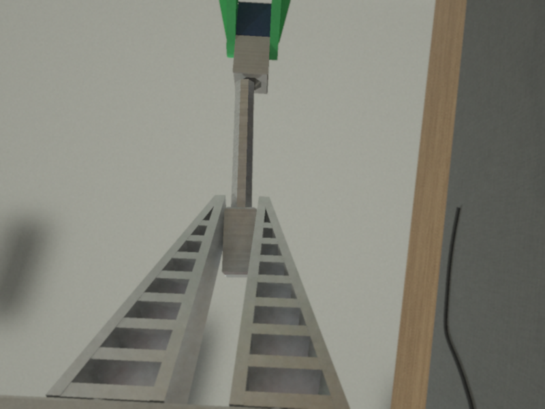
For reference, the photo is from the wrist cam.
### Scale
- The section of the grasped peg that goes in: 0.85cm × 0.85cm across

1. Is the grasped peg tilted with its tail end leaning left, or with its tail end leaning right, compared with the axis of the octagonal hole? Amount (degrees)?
2° right

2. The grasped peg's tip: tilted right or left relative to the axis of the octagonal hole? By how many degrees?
2° left

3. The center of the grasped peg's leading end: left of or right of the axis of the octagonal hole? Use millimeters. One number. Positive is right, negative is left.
-2.6

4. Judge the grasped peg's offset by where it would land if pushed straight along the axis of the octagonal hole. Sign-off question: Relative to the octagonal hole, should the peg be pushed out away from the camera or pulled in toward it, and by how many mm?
Out away from the camera, 1.8 mm

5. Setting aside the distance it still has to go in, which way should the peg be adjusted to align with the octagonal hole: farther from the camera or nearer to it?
Farther
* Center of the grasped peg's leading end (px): (245,84)
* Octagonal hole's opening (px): (250,83)
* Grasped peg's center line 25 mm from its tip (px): (243,133)
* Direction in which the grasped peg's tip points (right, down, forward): [0.00, -0.96, 0.28]
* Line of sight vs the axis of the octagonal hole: 56°
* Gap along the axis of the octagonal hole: 1.9 mm
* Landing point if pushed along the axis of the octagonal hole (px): (245,81)
